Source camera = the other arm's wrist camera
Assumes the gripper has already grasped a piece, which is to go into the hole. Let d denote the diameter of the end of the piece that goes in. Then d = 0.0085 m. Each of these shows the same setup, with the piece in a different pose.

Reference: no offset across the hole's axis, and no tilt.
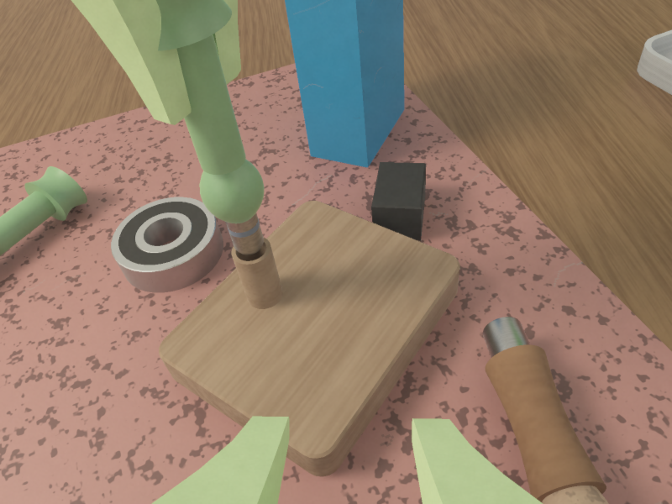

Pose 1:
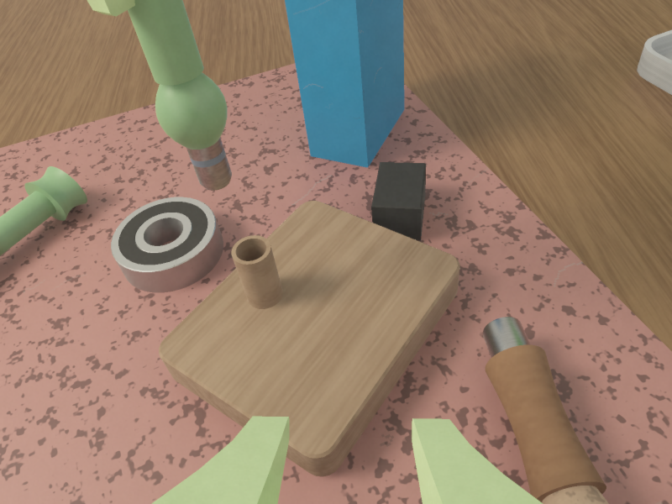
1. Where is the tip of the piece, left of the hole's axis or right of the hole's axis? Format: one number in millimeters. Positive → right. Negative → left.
-3

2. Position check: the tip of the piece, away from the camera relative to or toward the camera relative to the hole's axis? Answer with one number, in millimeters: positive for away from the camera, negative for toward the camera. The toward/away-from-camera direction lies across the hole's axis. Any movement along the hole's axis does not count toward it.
4

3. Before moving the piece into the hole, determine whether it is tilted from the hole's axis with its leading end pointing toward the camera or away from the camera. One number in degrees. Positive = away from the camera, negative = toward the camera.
-3

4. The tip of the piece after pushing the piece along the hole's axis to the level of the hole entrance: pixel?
(237, 243)

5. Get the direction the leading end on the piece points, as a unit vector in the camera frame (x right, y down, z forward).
[0.13, 0.71, 0.69]

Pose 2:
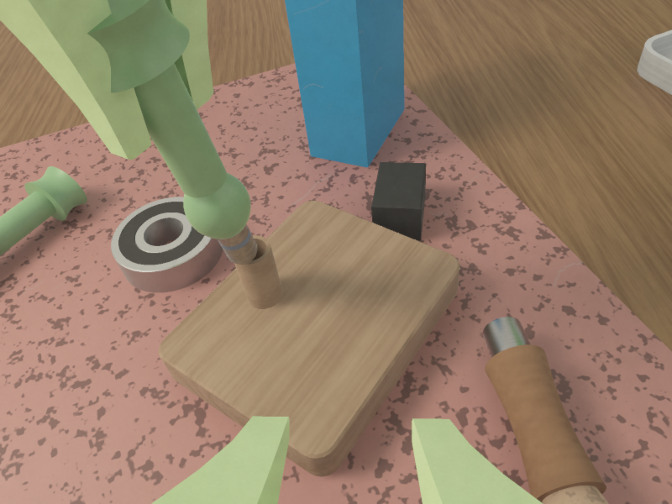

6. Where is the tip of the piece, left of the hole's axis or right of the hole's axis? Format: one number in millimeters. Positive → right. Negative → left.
-2

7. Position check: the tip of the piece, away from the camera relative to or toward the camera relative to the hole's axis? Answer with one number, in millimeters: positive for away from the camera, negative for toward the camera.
-4

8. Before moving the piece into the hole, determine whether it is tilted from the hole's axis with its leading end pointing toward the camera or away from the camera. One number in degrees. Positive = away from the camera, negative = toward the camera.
5

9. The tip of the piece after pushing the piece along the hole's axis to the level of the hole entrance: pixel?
(246, 260)

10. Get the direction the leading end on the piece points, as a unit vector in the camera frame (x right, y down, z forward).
[0.18, 0.58, 0.80]

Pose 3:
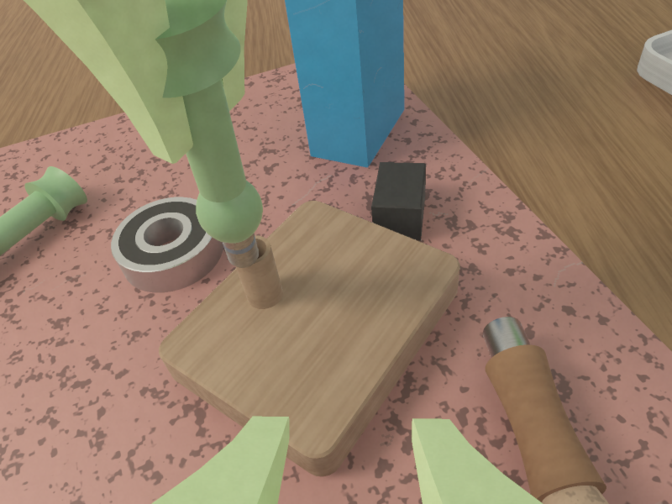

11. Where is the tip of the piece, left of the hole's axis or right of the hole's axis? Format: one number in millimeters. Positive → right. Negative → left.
-2

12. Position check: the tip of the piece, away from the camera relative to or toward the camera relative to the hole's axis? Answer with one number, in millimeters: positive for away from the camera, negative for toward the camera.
-4

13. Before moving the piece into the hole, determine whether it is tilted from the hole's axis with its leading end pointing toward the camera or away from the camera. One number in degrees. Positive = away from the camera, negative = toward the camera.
9

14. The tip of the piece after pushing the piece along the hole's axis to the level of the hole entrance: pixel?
(245, 261)

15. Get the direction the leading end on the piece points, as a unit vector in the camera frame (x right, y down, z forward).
[0.03, 0.57, 0.82]
